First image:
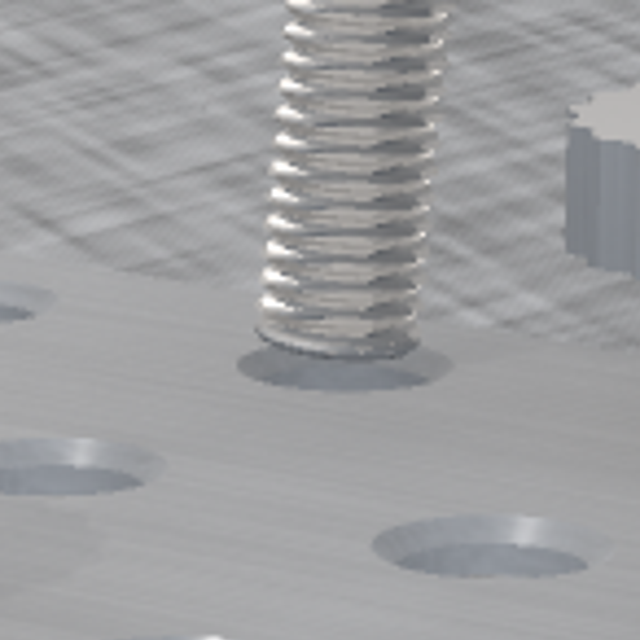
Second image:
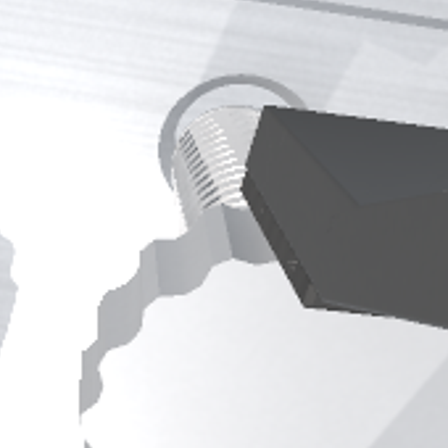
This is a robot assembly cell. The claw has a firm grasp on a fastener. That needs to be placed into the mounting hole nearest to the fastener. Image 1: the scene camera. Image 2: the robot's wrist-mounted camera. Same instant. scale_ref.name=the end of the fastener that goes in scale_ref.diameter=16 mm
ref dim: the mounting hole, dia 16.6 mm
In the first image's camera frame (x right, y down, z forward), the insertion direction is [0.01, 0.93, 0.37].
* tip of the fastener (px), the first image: (336, 340)
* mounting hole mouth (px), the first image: (345, 365)
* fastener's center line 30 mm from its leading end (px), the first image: (368, 21)
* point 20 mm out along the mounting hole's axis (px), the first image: (348, 153)
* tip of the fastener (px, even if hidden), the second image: (232, 160)
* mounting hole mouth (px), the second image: (237, 149)
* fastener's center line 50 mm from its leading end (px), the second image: (278, 344)
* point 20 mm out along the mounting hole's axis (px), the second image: (238, 212)
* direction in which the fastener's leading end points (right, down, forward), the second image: [0.12, -0.44, 0.89]
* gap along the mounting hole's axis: 2.5 mm
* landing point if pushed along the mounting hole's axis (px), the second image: (232, 153)
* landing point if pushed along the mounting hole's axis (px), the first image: (335, 365)
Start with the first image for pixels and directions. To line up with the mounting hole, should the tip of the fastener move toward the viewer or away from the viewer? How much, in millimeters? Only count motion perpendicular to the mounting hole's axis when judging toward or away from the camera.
away, 0.2 mm
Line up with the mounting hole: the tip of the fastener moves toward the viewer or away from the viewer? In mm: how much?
away, 0.2 mm
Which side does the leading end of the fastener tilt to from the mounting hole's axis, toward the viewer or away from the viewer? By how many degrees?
away, 1°
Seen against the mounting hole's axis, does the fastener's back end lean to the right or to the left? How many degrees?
right, 5°
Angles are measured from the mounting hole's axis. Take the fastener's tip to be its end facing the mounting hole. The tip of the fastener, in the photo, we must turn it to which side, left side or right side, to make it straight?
right
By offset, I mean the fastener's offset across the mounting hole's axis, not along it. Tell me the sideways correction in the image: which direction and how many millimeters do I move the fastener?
Right, 0.9 mm
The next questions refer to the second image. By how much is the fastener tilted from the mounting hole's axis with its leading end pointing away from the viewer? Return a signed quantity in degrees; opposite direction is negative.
+1
